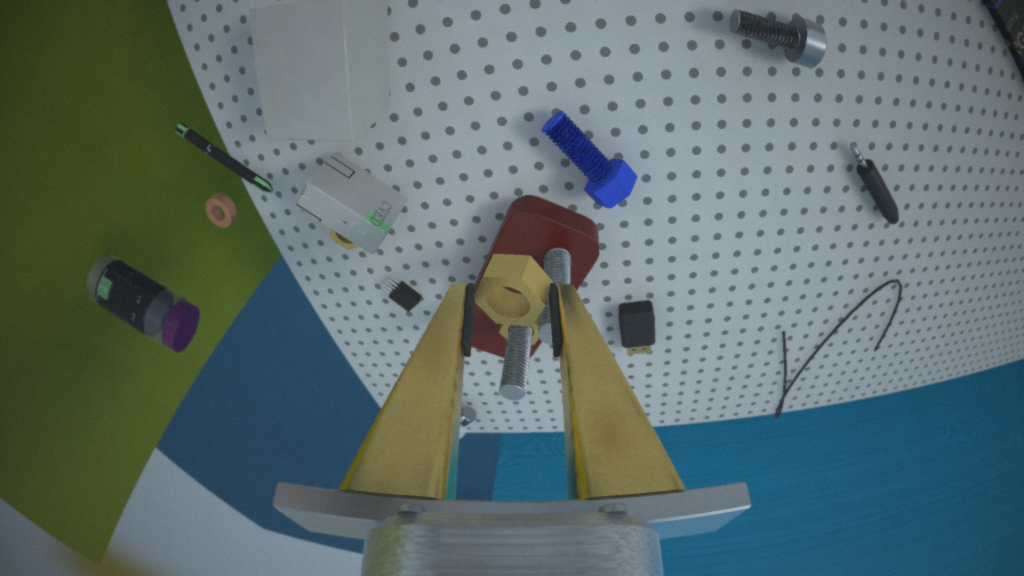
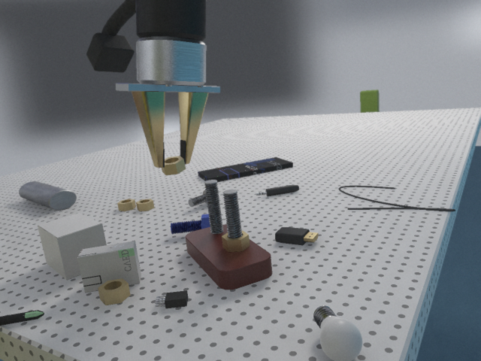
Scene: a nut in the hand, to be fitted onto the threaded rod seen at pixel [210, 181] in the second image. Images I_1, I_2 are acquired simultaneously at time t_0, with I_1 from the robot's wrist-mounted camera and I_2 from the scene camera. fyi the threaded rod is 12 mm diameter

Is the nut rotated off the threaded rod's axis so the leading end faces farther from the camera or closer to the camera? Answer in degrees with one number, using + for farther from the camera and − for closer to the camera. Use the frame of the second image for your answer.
9
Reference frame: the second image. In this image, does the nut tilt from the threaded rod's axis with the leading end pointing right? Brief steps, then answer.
Leading end at [174, 170]
10 mm back along its center line: [171, 160]
If it were straight, that would be at [172, 160]
The difference has a component of 0.8 px left
At about 1.12 px/mm, that's 0.8 / 1.12 = 0.7 mm
Its back end leans asin(0.7 / 10) = 4° that way, so its leading end points right
Answer: Yes
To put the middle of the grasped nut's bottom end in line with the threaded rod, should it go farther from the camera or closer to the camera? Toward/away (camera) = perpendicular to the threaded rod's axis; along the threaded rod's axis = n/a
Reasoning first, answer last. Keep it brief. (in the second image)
The second image: leading end at [174, 170], threaded rod at [210, 181]
The first image: leading end at [517, 278], threaded rod at [553, 335]
Let g be the gap along the axis, d the offset away from the second image's camera, and s the offset to the right in the second image
s ≈ -30.9 mm
In the second image it looks 13.8 mm out along the axis: 0.97 g + 0.24 d + 0.01 s = 13.8
In the first image it looks -16.2 mm out along the axis: 0.73 g - 0.53 d + 0.43 s = -16.2
Solving: g = 9.8 mm, d = 19.0 mm
Answer: Closer
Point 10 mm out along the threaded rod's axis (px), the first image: [551, 355]
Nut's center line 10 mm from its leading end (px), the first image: [508, 302]
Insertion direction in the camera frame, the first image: [0.12, -0.65, 0.75]
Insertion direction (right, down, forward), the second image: [0.10, 0.96, 0.25]
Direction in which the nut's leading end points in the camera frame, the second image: [0.15, 0.90, 0.40]
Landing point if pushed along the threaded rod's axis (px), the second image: [175, 181]
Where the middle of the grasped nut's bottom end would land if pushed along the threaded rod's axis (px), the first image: [520, 259]
